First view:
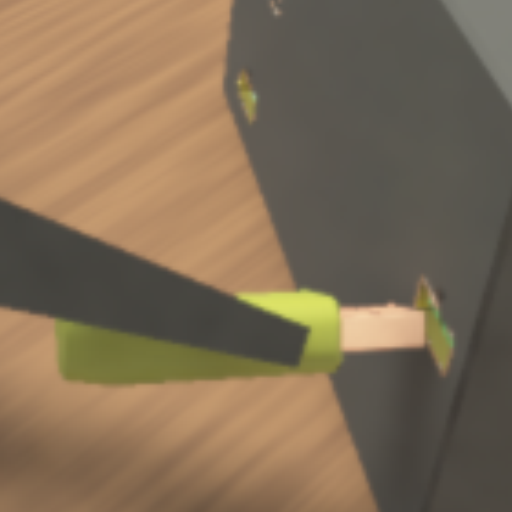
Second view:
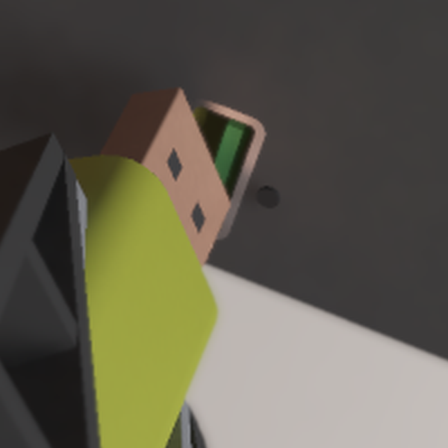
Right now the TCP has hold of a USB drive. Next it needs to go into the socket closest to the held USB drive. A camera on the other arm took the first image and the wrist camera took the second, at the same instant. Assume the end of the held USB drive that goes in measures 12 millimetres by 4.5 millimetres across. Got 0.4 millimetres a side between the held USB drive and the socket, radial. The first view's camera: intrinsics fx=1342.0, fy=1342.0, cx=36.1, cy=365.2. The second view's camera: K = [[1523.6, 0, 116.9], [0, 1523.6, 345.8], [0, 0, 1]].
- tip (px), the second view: [182, 149]
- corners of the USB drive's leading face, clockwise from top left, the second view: [131, 92], [181, 85], [232, 204], [183, 208]
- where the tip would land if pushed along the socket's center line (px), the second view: [189, 135]
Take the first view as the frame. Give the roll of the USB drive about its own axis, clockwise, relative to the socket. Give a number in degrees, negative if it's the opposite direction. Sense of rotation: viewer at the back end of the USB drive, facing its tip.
-35
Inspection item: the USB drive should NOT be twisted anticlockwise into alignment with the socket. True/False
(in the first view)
True
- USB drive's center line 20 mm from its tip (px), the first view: [265, 334]
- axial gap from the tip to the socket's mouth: 1.8 mm
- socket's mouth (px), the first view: [433, 325]
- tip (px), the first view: [410, 325]
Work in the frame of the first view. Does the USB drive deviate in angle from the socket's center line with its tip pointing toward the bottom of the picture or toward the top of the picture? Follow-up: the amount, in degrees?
0°
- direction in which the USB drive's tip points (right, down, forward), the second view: [0.33, -0.70, 0.64]
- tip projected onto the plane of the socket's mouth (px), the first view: [423, 324]
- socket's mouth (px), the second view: [207, 171]
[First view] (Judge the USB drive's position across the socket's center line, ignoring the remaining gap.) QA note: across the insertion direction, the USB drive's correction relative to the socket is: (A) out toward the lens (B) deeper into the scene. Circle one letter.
A
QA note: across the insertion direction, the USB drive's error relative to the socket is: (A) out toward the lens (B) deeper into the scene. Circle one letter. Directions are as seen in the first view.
B
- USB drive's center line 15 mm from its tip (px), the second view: [122, 273]
